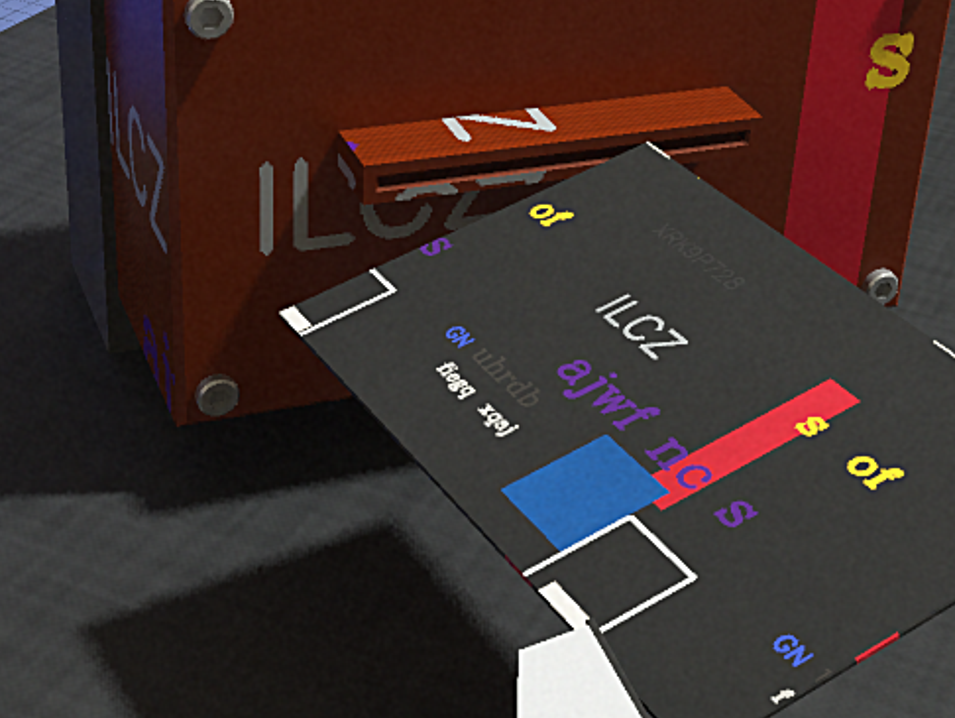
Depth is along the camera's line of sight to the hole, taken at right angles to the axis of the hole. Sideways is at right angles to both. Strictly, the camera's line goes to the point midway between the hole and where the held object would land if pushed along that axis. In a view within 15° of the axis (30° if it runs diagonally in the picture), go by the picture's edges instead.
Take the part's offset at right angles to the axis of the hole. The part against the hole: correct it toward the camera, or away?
away
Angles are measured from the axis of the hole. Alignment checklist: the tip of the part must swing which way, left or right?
right
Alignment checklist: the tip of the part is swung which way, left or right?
left
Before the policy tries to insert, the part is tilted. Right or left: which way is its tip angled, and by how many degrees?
Left, 7 degrees
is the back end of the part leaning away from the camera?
yes
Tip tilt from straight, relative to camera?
6° toward the camera.
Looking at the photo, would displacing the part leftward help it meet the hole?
No
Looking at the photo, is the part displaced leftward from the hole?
Yes
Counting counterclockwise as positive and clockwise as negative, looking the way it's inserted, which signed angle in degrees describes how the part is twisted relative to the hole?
13°
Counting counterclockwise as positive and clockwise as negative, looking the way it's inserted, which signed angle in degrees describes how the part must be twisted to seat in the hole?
-13°
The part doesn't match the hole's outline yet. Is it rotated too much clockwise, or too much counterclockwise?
It's rotated too much counterclockwise.
